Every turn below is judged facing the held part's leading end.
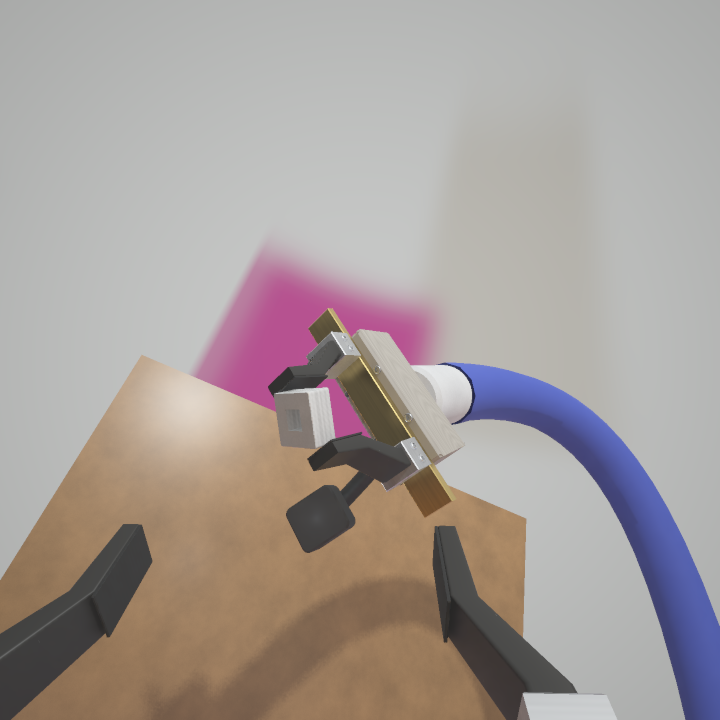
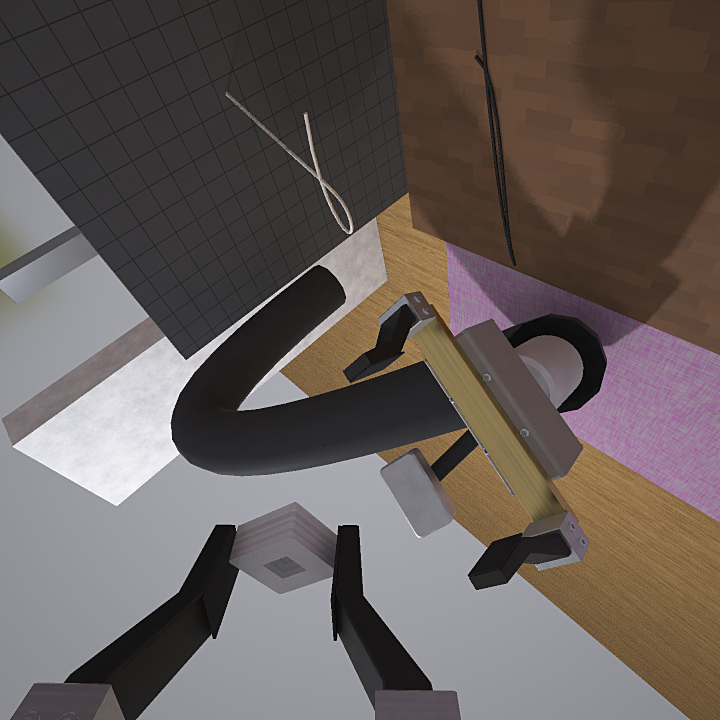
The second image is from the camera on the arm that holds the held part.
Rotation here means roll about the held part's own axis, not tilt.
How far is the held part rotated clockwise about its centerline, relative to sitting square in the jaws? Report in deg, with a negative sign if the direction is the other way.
32

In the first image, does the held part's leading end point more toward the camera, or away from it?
toward
